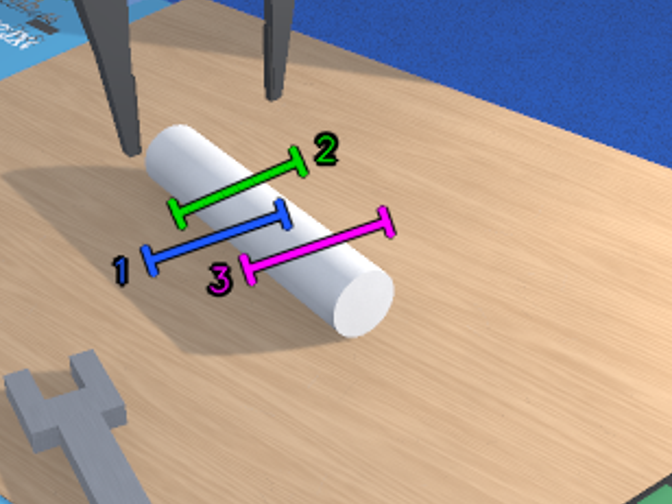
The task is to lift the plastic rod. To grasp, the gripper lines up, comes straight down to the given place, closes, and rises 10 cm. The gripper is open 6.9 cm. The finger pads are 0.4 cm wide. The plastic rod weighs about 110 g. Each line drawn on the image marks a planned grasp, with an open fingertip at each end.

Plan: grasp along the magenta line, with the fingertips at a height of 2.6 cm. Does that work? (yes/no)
no
